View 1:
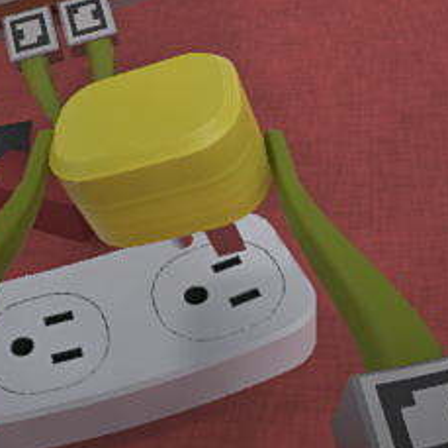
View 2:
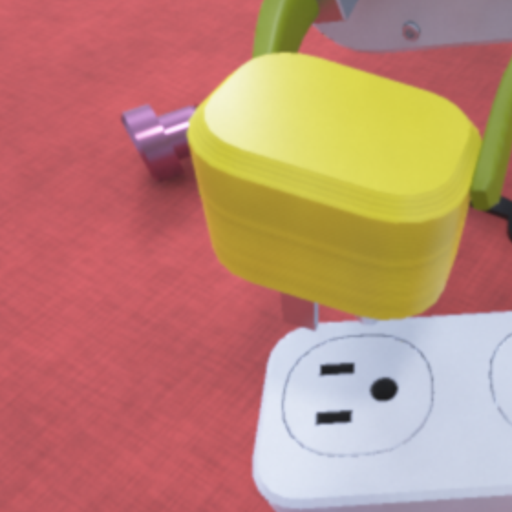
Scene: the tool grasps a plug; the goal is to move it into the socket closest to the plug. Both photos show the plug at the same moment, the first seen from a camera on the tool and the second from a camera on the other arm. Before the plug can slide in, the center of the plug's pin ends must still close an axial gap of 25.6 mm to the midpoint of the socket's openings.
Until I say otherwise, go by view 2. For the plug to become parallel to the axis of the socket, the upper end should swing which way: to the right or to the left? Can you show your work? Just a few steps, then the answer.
Leading end at x=339, y=308
30 mm back along its center line: x=342, y=188
If it were straight, that would be at x=303, y=185
The difference has a component of 36.4 px to the right
At about 6.62 px/mm, that's 36.4 / 6.62 = 5.5 mm
Its upper end leans asin(5.5 / 30) = 11° that way, so its leading end points to the left
Answer: left

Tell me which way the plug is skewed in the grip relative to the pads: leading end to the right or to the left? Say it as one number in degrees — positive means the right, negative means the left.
-21

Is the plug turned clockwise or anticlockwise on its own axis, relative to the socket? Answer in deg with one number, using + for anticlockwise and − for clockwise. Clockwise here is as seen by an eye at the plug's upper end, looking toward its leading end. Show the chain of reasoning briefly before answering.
Across its leading end, its midline runs from x=299, y=295 to x=379, y=320
Matched to the socket, that would run from x=295, y=305 to x=381, y=310
So it's rolled about 18° clockwise
Answer: -18

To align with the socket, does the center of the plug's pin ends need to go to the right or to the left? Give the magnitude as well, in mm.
left, 1.1 mm

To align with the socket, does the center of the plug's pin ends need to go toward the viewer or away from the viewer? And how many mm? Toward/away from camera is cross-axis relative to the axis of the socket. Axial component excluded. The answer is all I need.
toward, 3.4 mm

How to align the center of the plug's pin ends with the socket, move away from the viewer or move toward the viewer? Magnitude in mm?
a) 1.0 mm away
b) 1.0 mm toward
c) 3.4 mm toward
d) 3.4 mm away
c

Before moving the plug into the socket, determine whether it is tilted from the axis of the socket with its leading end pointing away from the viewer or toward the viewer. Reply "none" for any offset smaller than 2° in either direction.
away
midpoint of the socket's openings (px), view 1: x=217, y=287
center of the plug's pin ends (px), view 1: x=208, y=236
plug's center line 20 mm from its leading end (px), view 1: x=178, y=181
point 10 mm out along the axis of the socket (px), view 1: x=212, y=265
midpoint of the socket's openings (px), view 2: x=358, y=391
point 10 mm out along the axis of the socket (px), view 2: x=350, y=367
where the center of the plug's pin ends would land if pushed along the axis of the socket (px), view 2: x=359, y=377
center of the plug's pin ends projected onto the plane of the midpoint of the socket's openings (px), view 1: x=221, y=297

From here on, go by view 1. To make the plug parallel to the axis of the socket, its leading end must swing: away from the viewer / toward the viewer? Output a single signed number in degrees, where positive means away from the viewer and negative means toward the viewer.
-1
